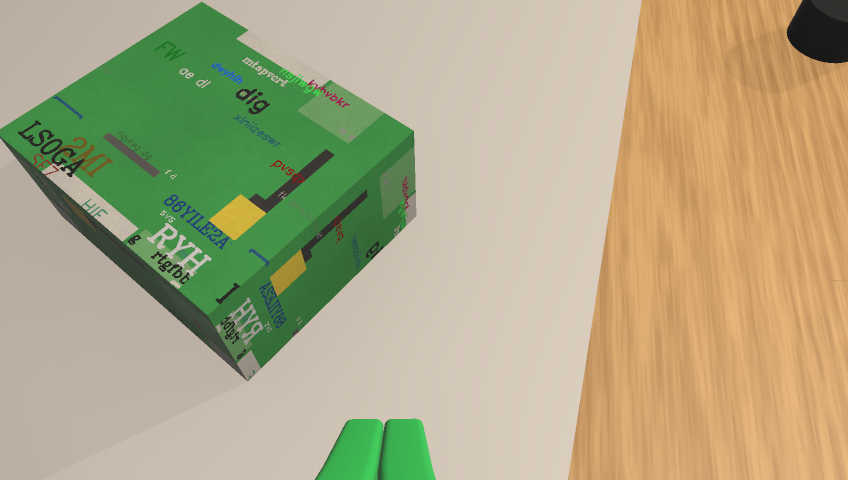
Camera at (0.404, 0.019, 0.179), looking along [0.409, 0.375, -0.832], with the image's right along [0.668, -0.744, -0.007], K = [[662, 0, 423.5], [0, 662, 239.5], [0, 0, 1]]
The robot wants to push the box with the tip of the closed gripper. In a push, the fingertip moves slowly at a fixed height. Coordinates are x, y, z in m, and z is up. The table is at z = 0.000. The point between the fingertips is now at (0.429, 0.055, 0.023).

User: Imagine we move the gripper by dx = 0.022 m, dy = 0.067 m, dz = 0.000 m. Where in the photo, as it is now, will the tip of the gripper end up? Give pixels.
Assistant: (265, 242)

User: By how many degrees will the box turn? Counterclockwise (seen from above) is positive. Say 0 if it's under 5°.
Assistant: 0

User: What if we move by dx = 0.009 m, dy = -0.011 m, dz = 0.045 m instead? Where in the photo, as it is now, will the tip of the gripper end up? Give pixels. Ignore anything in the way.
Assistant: (452, 394)
